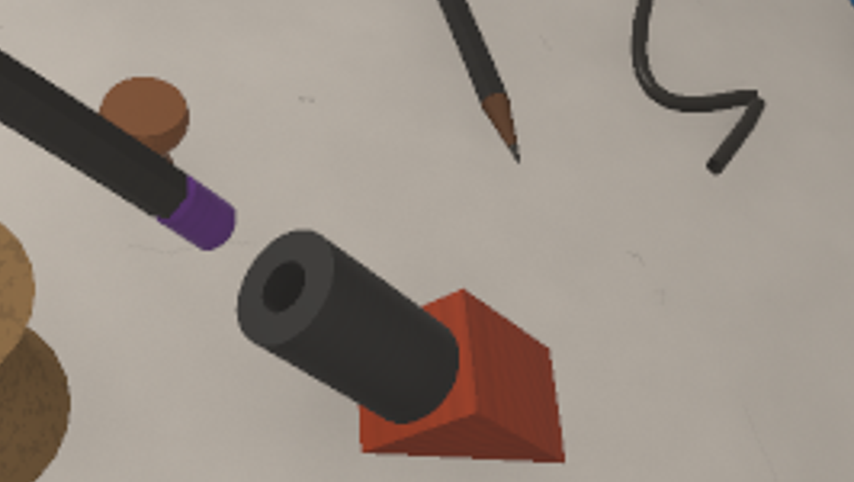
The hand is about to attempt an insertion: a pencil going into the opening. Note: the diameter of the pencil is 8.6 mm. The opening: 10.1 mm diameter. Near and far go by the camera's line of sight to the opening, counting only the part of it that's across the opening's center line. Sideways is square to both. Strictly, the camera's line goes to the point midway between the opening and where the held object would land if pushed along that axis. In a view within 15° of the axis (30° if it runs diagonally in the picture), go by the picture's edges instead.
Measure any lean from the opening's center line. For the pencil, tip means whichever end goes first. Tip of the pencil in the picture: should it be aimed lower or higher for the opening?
higher
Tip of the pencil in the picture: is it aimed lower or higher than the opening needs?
lower
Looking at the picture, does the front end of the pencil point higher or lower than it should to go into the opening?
lower
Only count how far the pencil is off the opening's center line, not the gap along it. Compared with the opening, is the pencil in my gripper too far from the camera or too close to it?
It's too close to the camera.
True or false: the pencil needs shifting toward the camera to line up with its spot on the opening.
False
